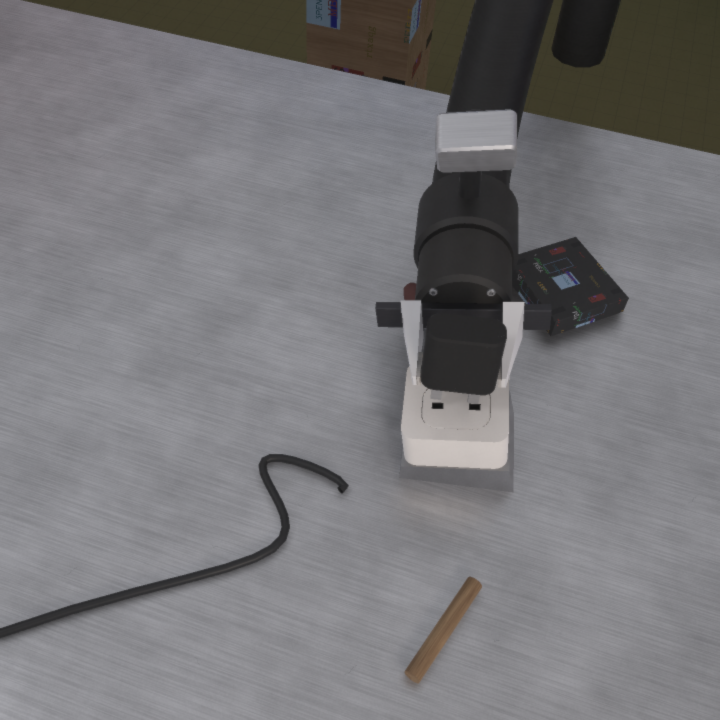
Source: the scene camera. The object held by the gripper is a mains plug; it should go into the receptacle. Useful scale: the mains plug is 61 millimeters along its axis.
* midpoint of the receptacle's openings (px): [456, 406]
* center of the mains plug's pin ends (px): [454, 399]
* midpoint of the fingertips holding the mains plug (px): [458, 382]
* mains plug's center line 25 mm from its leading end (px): [459, 372]
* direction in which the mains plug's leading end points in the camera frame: [-0.02, 0.67, 0.74]
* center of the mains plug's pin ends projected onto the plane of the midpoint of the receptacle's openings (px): [454, 404]
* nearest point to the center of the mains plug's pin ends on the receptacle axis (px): [455, 401]
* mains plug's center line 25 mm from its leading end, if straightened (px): [453, 373]
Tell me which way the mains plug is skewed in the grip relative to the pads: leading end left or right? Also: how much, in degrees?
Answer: 7.4° left
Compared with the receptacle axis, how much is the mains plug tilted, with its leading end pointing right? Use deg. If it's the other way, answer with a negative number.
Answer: -7.6
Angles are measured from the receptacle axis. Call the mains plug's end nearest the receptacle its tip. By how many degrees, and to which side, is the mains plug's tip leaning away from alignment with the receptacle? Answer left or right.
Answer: 7.6 degrees, left
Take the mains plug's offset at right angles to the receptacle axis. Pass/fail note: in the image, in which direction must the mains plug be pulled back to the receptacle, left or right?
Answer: Right
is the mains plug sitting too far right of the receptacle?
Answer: no
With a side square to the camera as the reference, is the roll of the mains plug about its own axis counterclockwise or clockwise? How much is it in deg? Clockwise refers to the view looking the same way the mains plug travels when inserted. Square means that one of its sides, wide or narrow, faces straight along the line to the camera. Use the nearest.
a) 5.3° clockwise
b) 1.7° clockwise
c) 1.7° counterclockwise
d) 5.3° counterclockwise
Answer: d
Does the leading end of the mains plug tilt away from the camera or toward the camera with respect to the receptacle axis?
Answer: toward
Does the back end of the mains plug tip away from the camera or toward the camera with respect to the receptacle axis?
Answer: away
